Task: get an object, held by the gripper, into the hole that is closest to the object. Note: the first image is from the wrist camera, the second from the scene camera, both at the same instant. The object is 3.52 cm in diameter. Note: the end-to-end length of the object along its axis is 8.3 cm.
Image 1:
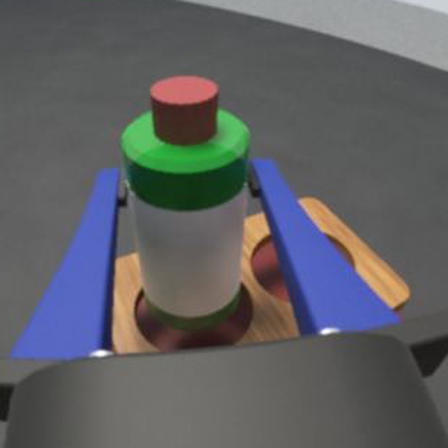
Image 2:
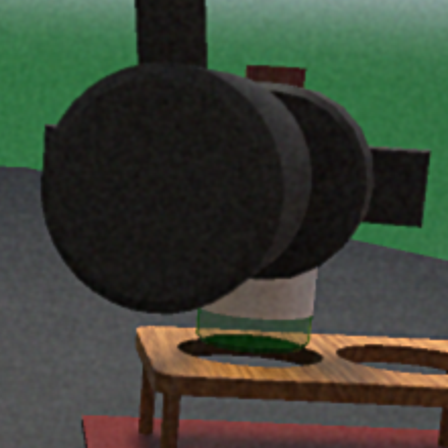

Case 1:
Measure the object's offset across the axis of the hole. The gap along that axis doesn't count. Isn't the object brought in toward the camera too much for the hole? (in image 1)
No
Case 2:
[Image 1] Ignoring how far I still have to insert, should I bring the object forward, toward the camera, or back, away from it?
I should bring it forward.
